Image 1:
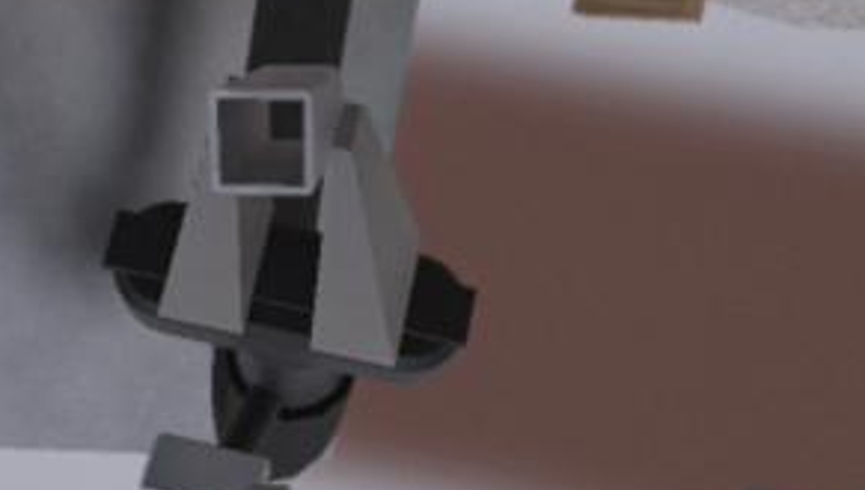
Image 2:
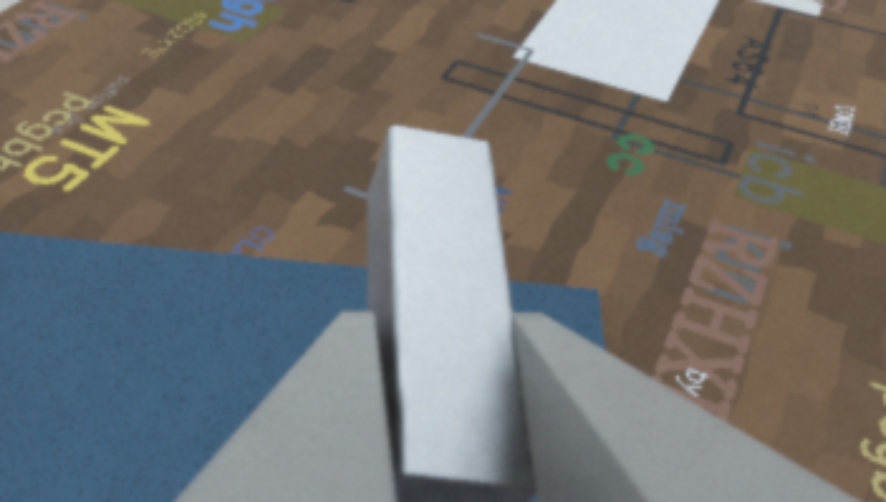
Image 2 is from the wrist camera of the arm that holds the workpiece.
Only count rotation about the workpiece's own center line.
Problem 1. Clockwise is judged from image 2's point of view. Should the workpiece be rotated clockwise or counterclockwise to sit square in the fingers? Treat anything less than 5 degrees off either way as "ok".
Counterclockwise

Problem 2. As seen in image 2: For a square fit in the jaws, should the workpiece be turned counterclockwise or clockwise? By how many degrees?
11.9 degrees counterclockwise

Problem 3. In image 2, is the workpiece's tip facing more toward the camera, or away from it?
Away

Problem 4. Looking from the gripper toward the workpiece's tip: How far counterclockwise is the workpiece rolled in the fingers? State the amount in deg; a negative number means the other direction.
-11.9
